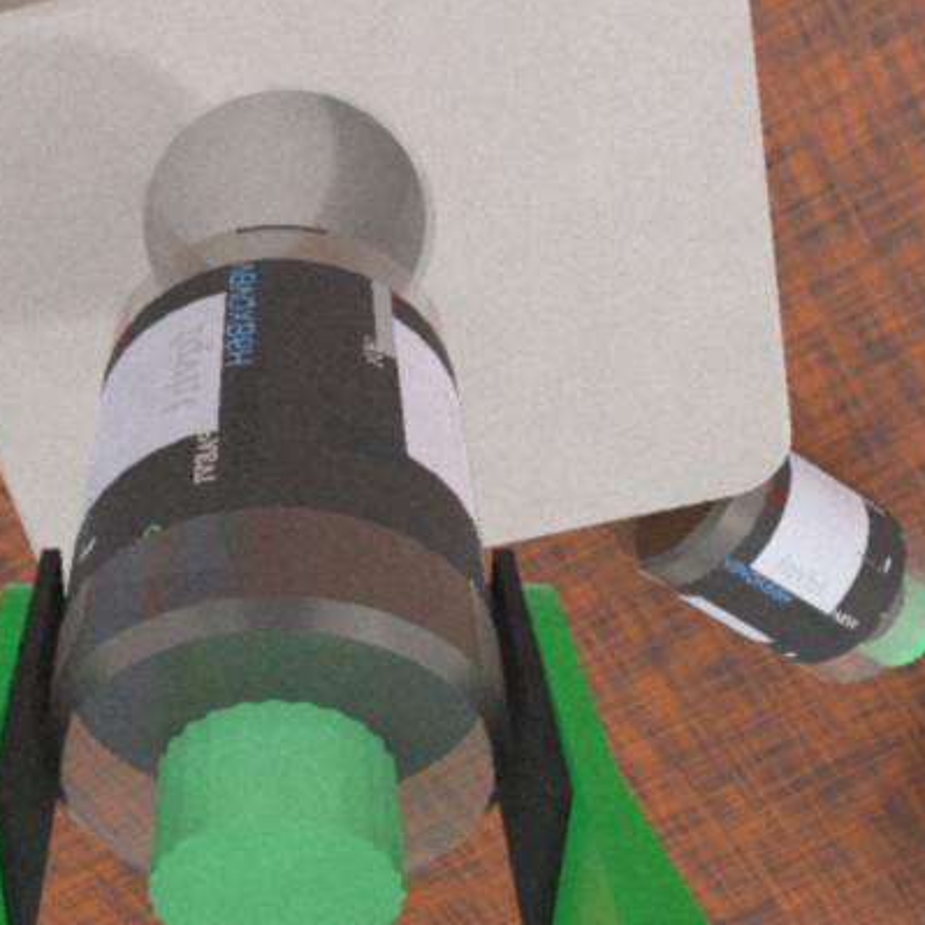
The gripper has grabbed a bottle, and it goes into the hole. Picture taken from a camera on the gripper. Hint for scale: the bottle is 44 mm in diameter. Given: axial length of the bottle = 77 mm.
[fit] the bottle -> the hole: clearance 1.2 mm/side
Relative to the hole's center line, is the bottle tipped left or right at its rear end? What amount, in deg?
Left, 1.1 deg
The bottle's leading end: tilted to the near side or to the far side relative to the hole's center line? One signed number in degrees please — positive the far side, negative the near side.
-8.3
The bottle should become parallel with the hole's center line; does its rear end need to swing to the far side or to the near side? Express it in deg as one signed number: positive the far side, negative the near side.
-8.3
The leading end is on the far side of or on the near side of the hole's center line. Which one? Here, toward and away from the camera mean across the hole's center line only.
Near side
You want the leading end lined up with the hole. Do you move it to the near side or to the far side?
Far side
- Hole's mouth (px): (284, 230)
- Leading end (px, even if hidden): (279, 362)
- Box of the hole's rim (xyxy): [142, 93, 427, 355]
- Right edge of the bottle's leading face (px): (433, 359)
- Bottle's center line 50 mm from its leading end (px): (277, 657)
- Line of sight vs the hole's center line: 22.9 deg
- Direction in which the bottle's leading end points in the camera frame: [0.01, -0.59, 0.81]
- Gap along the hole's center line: 50.0 mm
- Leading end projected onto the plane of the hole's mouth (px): (276, 215)
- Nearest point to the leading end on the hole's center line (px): (290, 380)
